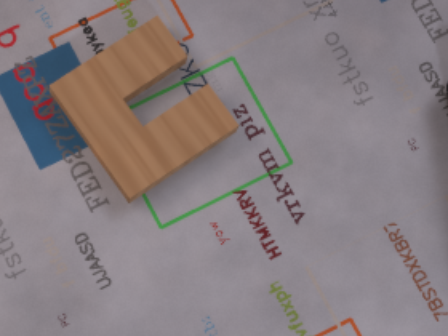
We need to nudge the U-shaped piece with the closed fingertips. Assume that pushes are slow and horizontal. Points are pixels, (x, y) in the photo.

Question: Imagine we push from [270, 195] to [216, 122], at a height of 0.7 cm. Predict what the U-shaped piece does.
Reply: It slides, and turns counterclockwise by about 15° (seen from above).
